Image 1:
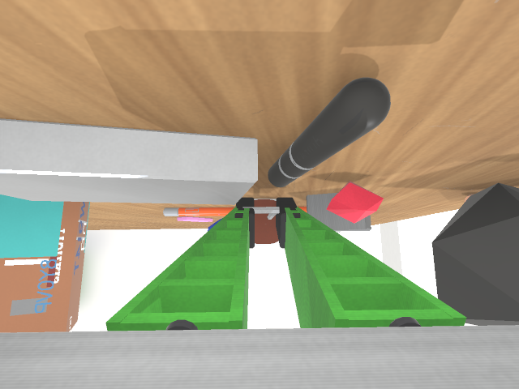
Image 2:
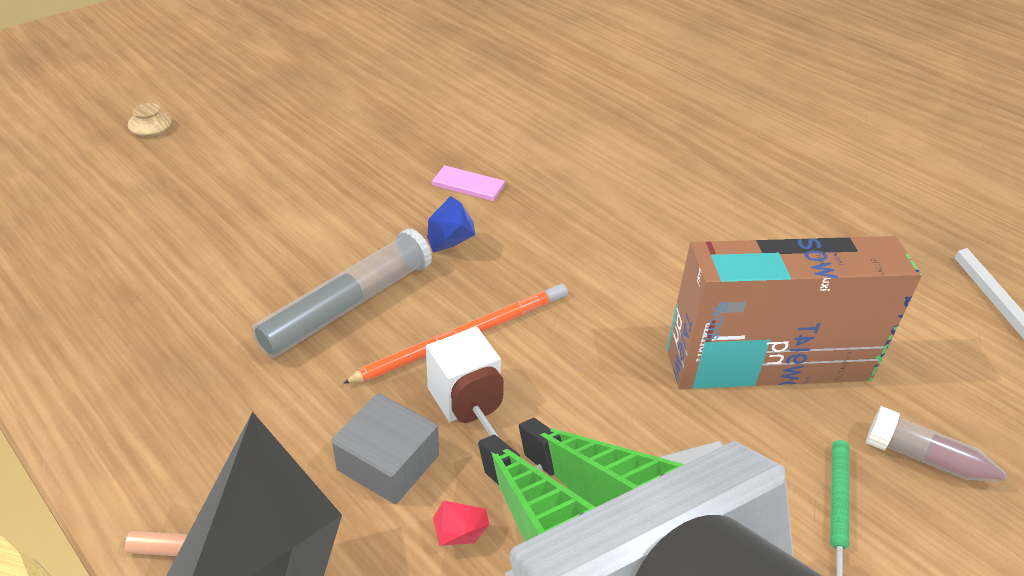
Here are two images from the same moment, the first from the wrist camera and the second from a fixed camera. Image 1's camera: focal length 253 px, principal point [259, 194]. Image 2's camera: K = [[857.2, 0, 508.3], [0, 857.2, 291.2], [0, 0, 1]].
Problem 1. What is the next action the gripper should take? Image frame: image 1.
It's lined up and straight, so guide it straight in.
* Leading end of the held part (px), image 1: [269, 217]
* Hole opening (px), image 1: [269, 217]
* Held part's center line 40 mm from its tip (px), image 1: [274, 210]
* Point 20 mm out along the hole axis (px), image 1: [271, 214]
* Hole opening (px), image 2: [473, 405]
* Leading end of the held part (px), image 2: [475, 407]
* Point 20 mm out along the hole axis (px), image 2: [493, 435]
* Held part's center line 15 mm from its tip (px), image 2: [490, 430]
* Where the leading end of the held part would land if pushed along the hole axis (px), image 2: [473, 405]
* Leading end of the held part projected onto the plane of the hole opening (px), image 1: [269, 217]
